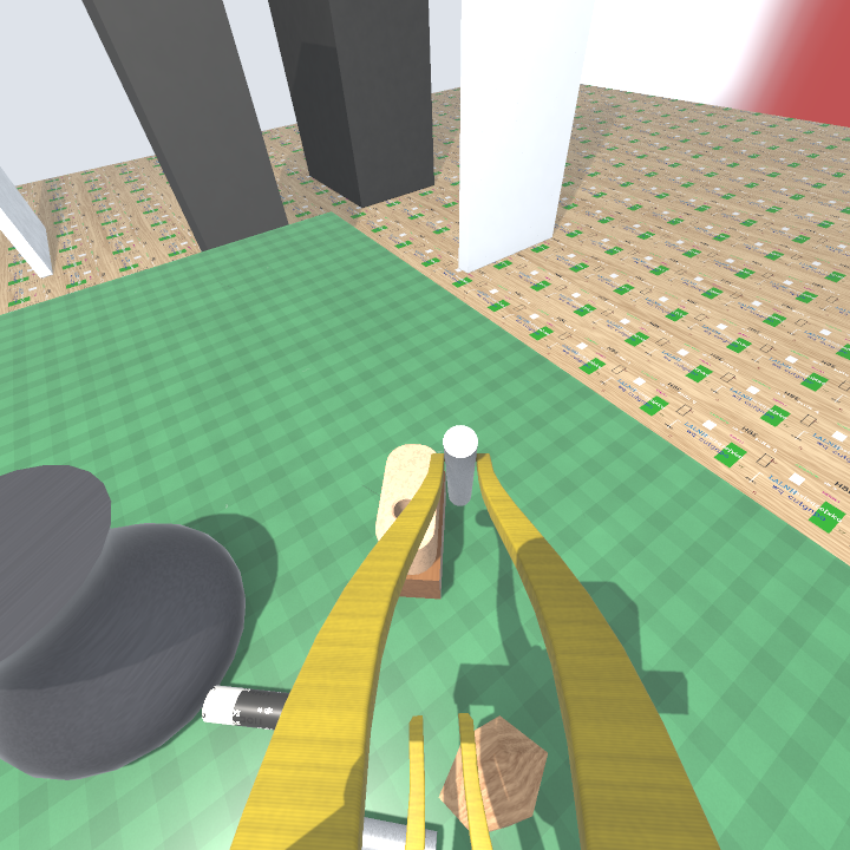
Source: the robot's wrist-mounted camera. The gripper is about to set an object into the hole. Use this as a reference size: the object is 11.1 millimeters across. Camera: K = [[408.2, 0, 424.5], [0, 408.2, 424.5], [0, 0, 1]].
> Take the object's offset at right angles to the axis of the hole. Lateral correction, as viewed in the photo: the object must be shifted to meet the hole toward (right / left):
Left
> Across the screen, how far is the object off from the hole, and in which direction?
27 mm to the right
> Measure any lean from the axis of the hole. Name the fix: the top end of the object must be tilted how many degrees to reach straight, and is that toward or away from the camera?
18 degrees away from the camera
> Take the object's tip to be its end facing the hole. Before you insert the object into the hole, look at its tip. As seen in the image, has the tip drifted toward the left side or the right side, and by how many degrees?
The right side, 2 degrees
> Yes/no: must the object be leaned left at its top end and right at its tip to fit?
no
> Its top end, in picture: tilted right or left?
left
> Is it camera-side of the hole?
No.
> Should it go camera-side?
Yes.
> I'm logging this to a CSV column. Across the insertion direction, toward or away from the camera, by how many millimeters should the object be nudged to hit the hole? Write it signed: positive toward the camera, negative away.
4
